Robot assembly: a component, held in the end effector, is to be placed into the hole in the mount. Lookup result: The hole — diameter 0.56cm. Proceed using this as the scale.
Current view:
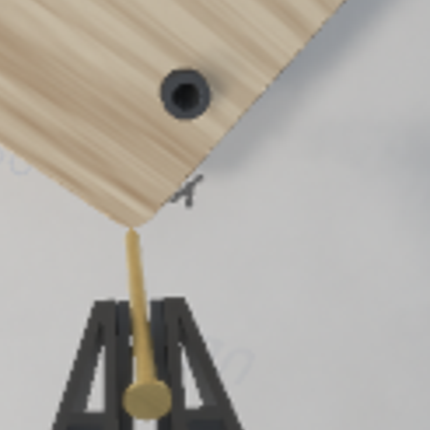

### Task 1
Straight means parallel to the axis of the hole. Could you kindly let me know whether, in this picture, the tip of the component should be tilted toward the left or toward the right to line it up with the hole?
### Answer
The tip should be tilted toward the left.
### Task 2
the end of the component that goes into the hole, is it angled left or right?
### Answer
right
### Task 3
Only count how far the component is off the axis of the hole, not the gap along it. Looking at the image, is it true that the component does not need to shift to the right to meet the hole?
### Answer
No
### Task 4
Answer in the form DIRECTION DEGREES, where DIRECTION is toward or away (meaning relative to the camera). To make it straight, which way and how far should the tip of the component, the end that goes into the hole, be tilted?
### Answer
toward 3
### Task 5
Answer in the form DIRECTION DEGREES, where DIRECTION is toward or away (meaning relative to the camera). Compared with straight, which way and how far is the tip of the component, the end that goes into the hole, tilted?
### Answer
away 3
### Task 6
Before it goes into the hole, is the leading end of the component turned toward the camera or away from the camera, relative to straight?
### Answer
away
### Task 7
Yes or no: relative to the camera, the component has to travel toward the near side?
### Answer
Yes
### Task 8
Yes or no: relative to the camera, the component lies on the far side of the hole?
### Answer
Yes
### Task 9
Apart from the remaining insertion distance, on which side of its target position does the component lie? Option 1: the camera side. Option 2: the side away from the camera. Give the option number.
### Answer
2
